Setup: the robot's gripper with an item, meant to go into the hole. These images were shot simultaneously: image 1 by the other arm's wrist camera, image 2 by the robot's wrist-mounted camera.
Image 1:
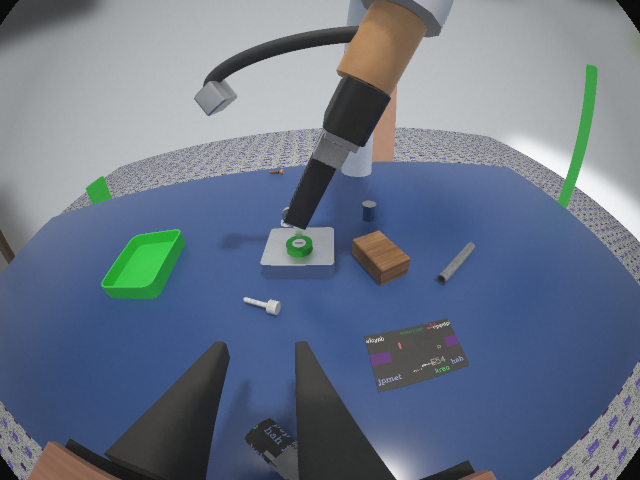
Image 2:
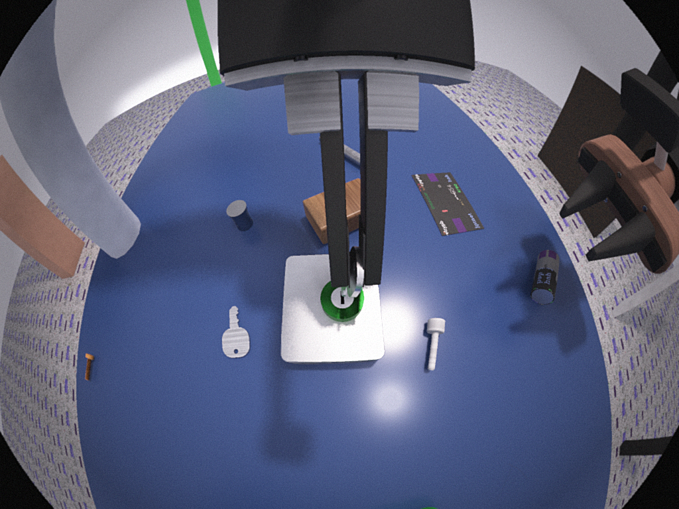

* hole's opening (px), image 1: (299, 243)
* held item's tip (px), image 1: (299, 237)
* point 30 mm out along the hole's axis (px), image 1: (296, 219)
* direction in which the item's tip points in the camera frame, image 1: [0.08, 0.66, 0.75]
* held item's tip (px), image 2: (342, 292)
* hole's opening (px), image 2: (342, 297)
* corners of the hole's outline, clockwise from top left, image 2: (340, 291), (343, 290), (344, 304), (340, 304)
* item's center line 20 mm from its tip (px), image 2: (349, 280)
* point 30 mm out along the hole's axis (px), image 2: (341, 279)
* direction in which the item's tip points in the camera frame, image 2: [-0.17, 0.48, 0.86]
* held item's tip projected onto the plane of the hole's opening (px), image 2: (342, 296)
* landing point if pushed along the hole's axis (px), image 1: (299, 243)

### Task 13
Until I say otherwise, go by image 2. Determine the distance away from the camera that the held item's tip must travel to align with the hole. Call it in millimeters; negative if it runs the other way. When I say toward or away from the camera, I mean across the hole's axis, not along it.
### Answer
-0.8

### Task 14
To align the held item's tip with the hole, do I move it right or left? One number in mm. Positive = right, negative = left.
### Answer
-0.3

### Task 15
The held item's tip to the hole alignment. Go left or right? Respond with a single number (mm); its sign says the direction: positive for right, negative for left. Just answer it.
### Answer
-0.3

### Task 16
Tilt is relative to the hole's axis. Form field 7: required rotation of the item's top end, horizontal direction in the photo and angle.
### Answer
Left, 12°

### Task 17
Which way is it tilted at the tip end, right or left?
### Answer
left

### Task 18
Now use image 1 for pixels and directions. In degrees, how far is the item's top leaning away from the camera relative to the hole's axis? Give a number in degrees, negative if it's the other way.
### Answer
-11
